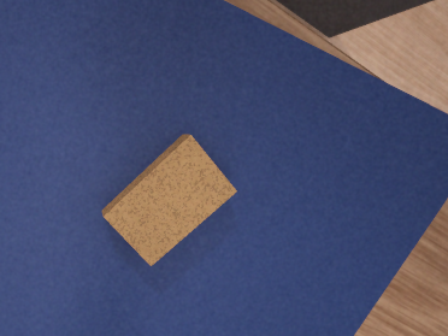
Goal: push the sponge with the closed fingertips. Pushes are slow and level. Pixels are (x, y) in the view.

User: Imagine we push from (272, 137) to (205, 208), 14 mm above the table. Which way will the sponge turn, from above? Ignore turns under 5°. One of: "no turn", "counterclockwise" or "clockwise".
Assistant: clockwise
